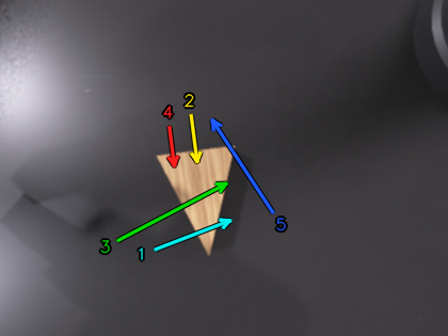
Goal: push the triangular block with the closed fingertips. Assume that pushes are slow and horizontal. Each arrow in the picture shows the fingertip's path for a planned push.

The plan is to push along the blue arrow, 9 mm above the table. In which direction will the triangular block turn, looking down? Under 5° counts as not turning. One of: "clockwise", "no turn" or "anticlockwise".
anticlockwise
